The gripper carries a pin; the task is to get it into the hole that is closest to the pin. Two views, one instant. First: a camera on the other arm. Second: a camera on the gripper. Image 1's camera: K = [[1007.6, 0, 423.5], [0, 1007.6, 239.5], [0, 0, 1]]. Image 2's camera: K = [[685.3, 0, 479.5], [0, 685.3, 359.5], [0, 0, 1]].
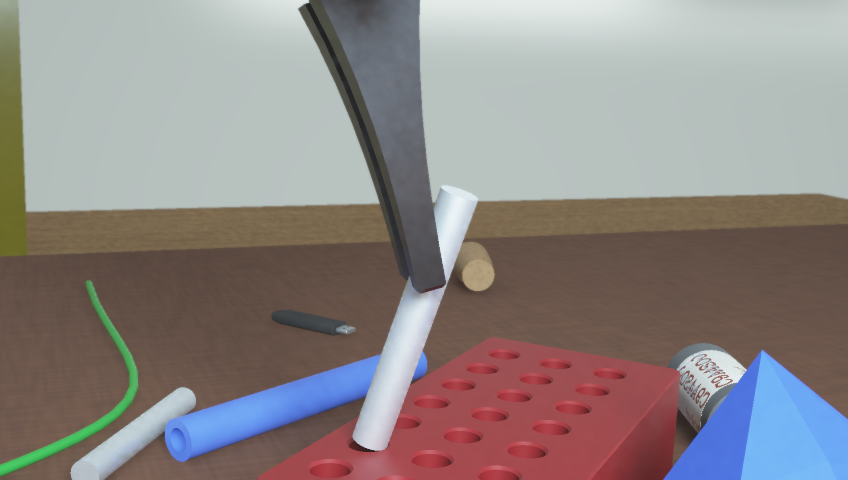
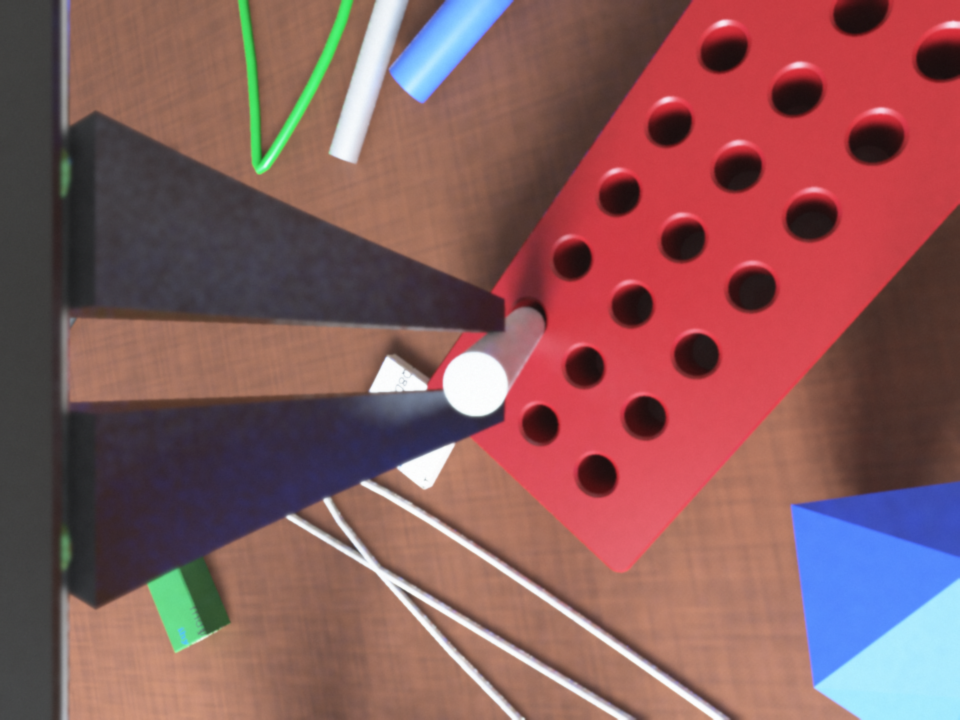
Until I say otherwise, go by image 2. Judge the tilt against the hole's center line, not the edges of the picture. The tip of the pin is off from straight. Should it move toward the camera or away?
toward
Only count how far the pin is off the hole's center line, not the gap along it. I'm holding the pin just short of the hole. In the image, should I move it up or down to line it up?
up
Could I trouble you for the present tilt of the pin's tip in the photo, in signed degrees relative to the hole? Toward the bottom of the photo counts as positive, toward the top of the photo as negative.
-7°
